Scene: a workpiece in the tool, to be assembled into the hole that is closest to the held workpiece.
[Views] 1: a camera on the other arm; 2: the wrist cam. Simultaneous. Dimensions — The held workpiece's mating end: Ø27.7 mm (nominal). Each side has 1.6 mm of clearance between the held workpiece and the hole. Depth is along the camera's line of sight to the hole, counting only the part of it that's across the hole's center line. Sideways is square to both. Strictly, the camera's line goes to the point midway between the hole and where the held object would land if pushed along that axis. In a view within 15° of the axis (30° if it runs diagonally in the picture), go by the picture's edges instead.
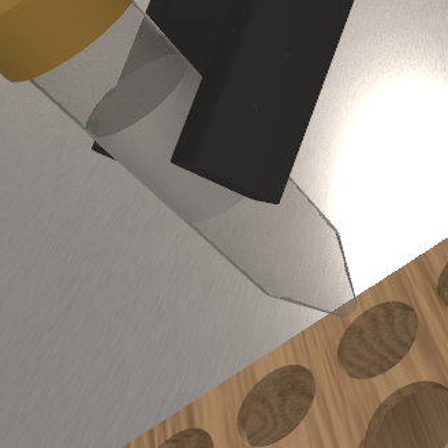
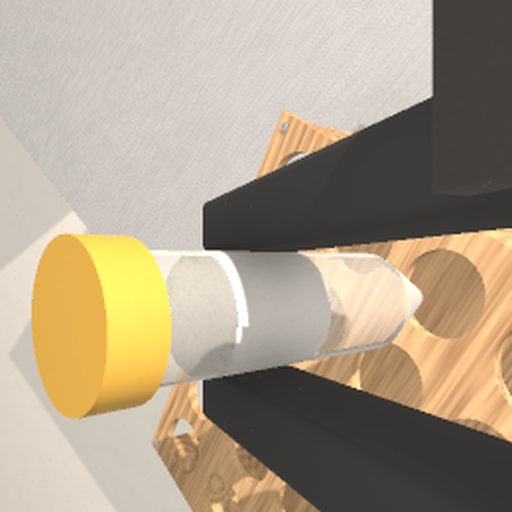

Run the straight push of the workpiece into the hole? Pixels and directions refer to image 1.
Yes. It's lined up and straight, so slide it straight in.
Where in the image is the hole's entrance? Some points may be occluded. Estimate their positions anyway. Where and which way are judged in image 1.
(377, 339)
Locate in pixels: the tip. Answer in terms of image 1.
(347, 308)
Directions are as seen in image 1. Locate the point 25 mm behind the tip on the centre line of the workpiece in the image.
(298, 258)
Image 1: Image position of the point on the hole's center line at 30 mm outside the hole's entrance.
(323, 285)
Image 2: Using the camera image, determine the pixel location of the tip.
(412, 297)
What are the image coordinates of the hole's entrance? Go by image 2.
(440, 294)
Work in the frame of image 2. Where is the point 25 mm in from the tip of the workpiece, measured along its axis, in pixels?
(365, 301)
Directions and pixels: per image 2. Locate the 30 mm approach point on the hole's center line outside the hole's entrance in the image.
(389, 298)
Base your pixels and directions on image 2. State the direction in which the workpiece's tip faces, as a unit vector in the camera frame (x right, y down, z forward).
[0.76, -0.02, 0.65]
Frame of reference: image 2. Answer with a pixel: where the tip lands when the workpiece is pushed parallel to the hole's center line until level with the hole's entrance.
(441, 295)
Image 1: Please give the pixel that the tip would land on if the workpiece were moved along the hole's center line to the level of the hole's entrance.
(377, 338)
